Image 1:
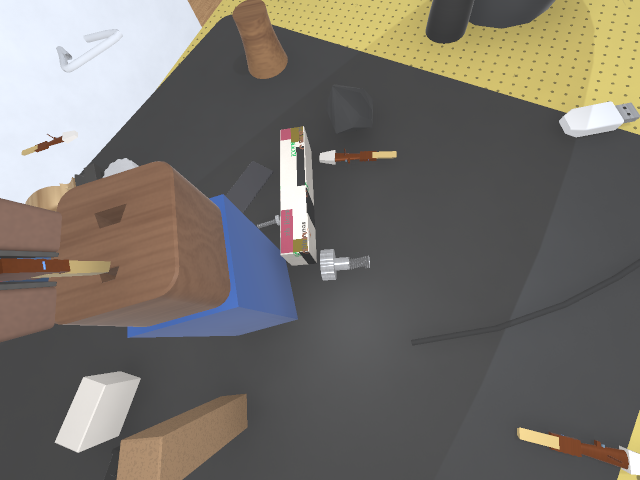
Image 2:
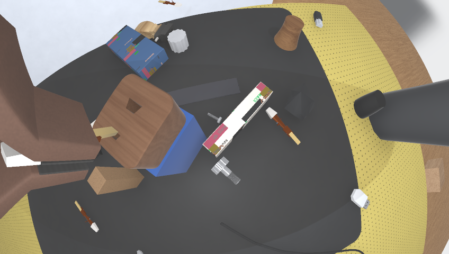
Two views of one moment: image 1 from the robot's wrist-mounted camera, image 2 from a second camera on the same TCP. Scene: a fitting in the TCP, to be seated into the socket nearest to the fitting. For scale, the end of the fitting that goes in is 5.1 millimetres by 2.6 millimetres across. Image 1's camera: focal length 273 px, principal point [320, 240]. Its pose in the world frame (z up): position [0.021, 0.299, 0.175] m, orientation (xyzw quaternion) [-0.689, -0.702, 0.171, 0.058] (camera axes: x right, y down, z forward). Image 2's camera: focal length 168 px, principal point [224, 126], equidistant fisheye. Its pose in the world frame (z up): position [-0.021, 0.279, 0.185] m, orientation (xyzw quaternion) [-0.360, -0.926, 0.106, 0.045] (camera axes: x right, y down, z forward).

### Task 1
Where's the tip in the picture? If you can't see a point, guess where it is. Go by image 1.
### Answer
[101, 268]
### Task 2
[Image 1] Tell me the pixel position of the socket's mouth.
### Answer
[108, 274]
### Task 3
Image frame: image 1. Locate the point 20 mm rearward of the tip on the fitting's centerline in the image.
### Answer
[19, 270]
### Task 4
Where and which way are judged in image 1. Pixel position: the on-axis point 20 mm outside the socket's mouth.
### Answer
[14, 253]
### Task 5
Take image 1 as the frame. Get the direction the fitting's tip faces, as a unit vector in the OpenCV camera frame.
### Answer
[-0.05, 0.09, 0.99]
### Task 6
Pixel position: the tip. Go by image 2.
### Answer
[114, 131]
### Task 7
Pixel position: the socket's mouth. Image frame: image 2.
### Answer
[114, 135]
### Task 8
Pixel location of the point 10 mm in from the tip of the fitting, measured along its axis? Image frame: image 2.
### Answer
[101, 133]
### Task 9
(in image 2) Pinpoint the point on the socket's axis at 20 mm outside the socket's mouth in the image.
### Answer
[87, 125]
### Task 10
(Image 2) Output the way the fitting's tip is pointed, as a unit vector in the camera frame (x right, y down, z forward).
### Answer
[0.02, -0.08, 1.00]
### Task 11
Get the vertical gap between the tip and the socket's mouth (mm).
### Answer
1 mm
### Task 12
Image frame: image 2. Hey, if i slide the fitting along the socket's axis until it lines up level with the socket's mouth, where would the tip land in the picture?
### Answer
[115, 131]
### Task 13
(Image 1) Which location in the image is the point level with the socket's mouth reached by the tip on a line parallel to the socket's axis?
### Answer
[106, 269]
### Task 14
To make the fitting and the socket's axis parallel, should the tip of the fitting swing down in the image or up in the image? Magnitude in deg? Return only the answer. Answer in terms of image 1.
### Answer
down, 11°
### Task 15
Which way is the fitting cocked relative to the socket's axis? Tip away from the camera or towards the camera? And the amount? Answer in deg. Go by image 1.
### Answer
away, 15°
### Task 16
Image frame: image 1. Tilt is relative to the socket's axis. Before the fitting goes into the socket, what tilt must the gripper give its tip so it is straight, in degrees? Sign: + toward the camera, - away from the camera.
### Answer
+15°
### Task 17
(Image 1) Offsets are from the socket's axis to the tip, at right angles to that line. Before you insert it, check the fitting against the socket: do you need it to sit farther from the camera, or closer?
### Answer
Closer
